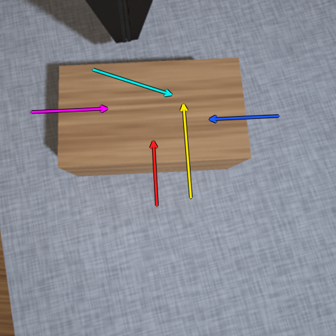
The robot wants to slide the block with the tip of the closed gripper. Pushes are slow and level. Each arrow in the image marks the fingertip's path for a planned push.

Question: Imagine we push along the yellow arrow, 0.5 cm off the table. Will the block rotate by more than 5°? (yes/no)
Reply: yes
